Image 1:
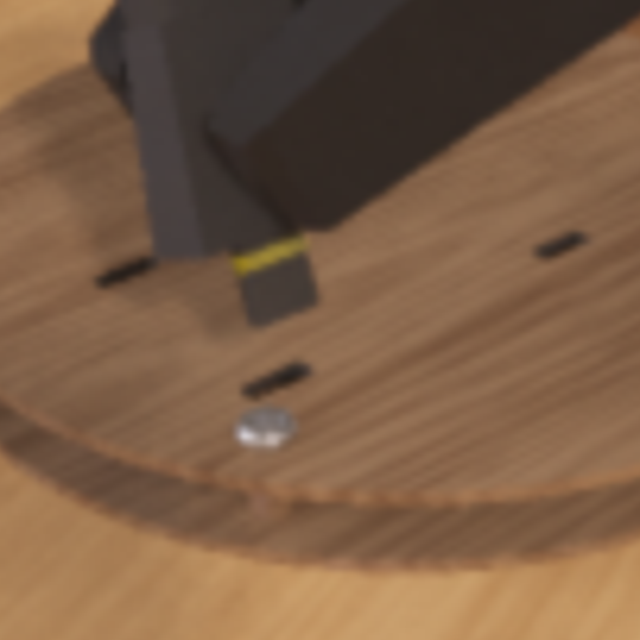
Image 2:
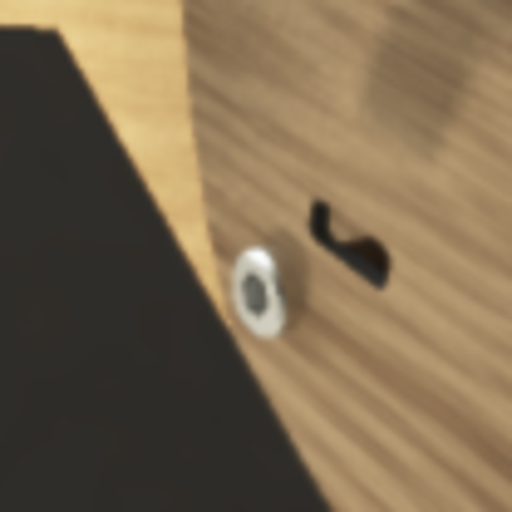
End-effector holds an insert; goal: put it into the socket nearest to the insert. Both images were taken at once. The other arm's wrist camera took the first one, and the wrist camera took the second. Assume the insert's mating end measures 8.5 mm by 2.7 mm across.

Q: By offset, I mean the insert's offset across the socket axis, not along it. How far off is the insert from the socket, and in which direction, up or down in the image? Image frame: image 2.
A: 3.1 mm down
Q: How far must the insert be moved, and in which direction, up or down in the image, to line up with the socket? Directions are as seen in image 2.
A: 3.1 mm up
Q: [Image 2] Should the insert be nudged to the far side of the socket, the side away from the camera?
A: No
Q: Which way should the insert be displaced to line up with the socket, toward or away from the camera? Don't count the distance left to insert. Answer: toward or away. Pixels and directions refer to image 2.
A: toward
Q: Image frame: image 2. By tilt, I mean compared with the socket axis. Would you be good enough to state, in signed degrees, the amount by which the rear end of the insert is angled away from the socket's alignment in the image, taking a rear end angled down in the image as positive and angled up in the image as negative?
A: -18°
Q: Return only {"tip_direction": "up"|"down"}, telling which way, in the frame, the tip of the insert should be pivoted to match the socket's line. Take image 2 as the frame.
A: {"tip_direction": "up"}
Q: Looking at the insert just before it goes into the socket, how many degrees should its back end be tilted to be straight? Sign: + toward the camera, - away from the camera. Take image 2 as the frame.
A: -15°
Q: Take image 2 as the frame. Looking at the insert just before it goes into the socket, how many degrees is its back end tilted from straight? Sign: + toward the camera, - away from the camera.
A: +15°
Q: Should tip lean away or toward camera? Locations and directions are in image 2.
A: toward
